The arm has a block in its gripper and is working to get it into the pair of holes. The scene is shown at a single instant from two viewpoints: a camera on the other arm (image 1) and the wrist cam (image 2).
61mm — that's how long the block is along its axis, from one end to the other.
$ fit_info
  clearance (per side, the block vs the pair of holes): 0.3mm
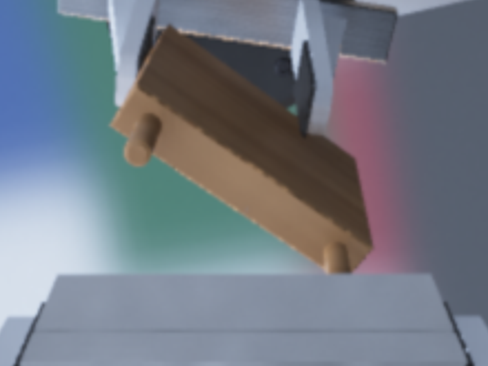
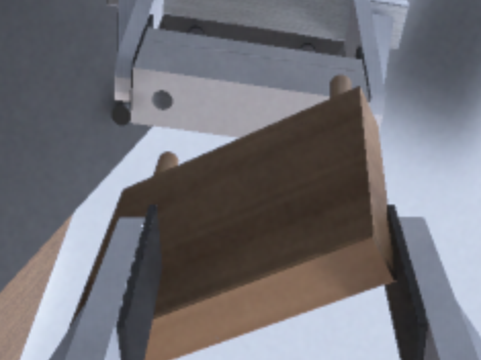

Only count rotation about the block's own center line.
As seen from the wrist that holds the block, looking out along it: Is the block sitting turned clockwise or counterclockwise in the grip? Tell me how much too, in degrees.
Counterclockwise, 27°
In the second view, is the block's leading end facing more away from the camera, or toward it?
Away
